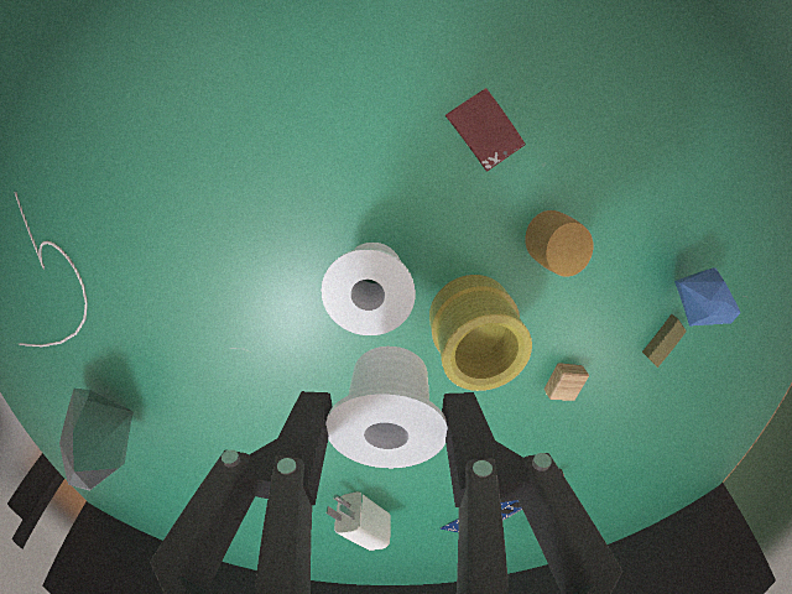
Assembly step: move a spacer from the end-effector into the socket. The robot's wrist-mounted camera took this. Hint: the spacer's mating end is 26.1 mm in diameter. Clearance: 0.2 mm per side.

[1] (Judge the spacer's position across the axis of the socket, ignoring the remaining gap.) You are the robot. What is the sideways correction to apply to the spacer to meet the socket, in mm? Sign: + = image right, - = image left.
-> +37.2 mm

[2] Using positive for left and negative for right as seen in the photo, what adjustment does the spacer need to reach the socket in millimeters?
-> -37.2 mm

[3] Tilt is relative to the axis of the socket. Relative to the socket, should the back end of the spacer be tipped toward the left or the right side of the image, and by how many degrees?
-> Toward the right side, 2 degrees

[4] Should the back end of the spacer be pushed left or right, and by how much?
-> Right, 2°

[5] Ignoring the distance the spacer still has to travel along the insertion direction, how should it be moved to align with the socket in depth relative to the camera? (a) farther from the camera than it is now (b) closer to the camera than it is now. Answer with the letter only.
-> a
